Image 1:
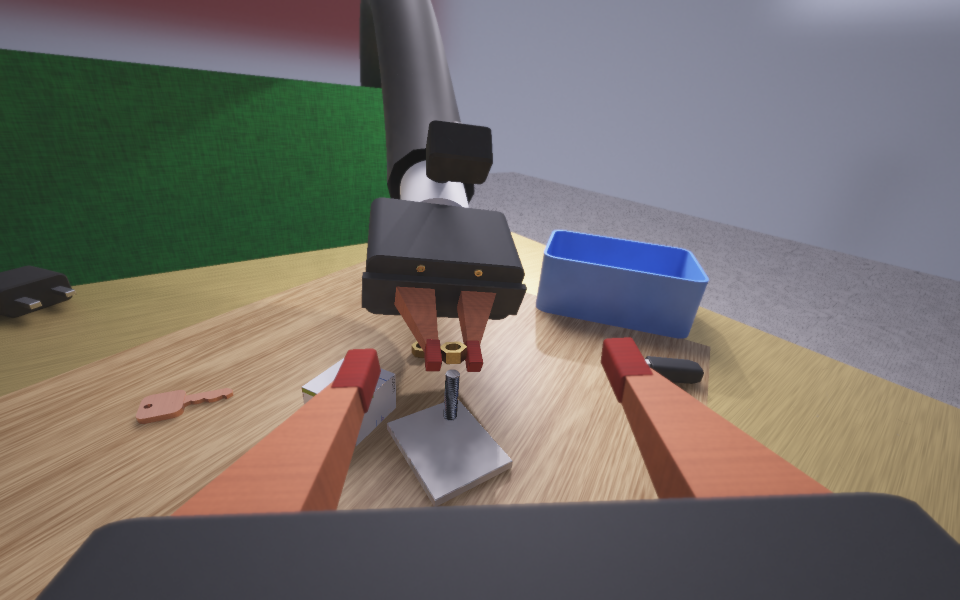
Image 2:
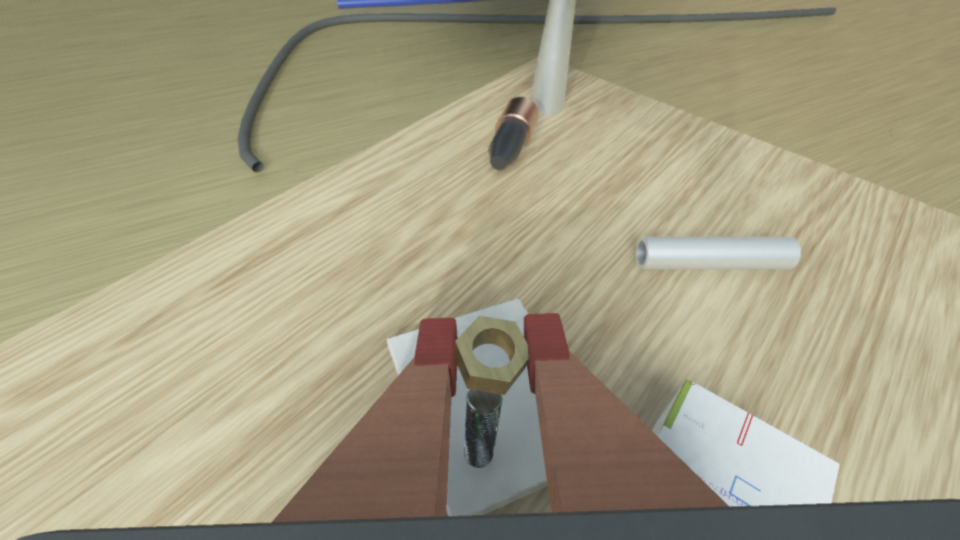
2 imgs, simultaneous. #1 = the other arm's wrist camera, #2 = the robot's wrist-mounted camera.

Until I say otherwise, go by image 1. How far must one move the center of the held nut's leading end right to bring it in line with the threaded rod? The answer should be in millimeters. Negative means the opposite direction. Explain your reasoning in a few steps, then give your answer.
Bottom at [453, 358], threaded rod at [452, 373]
Gap along the axis ≈ 10.9 mm
Pushed straight on, it lands at [452, 375]
Its miss has a component of 0.3 px left
Scale that way ≈ 1.84 px/mm
Offset = 0.3 / 1.84 = 0.2 mm
Final answer: 0.2

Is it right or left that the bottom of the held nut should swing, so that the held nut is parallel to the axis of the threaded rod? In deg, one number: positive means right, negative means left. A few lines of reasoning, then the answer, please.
Bottom at [453, 358]
10 mm back along its center line: [452, 341]
If it were straight, that would be at [454, 342]
The difference has a component of 1.5 px left
At about 1.92 px/mm, that's 1.5 / 1.92 = 0.8 mm
Its top leans asin(0.8 / 10) = 5° that way, so its bottom points right
Final answer: -5

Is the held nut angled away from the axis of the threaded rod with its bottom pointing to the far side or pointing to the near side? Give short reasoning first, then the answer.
Bottom at [453, 358]
10 mm back along its center line: [452, 341]
If it were straight, that would be at [454, 342]
The difference has a component of 1.2 px to the far side
At about 1.03 px/mm, that's 1.2 / 1.03 = 1.2 mm
Its top leans asin(1.2 / 10) = 7° that way, so its bottom points to the near side
Final answer: Near side

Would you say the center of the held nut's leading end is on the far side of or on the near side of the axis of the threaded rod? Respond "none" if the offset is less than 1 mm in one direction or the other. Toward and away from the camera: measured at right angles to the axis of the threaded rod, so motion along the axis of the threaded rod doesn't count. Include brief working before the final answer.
Image 1: bottom at [453, 358], threaded rod at [452, 373]
Image 2: bottom at [489, 362], threaded rod at [484, 395]
Let g be the gap along the axis, d the offset away from image 1's camera, and s the offset to the right in image 1
s ≈ -0.2 mm
In image 1 it looks 7.7 mm out along the axis: 0.8 g + 0.6 d = 7.7
In image 2 it looks 6.6 mm out along the axis: 0.48 g - 0.88 d + 0.05 s = 6.6
Solving: g = 10.8 mm, d = -1.6 mm
Final answer: Near side
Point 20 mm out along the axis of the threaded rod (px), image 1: [454, 342]
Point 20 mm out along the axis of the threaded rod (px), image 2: [490, 343]
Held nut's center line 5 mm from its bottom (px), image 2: [492, 351]
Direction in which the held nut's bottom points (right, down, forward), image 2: [-0.10, 0.58, 0.81]
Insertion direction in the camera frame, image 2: [-0.04, 0.68, 0.73]
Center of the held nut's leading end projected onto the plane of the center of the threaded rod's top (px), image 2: [486, 389]
